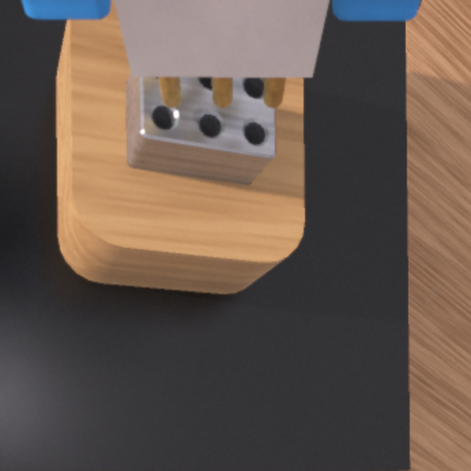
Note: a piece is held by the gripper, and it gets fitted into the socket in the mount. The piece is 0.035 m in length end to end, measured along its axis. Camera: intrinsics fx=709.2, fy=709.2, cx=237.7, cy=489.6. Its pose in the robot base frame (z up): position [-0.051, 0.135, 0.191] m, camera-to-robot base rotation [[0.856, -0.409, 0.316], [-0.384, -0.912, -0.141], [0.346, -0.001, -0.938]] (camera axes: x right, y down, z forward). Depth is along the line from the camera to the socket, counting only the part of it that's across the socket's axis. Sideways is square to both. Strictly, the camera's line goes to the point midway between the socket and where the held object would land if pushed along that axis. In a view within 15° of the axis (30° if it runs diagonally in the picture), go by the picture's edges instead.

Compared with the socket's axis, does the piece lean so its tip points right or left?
Right

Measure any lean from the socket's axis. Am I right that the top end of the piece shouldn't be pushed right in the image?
No

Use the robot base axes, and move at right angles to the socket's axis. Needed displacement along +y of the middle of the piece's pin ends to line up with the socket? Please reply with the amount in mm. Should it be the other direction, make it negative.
-1.1

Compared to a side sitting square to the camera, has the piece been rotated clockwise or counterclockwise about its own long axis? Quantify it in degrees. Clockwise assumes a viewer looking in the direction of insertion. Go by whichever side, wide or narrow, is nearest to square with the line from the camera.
0°

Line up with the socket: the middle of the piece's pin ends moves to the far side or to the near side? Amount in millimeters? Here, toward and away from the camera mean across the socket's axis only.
Near side, 0.9 mm

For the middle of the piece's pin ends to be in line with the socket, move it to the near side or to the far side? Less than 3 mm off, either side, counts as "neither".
neither

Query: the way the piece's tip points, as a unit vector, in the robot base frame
[0.31, -0.11, -0.94]

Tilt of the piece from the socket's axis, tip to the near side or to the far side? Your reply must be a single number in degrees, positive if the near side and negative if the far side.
-11

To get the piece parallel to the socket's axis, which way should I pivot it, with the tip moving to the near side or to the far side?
Near side

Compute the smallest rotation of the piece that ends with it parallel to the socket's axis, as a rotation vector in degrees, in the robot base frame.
[6, 18, 0]

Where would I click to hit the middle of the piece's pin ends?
(222, 72)

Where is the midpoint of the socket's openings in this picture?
(211, 100)

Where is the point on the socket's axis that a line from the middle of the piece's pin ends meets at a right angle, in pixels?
(223, 79)
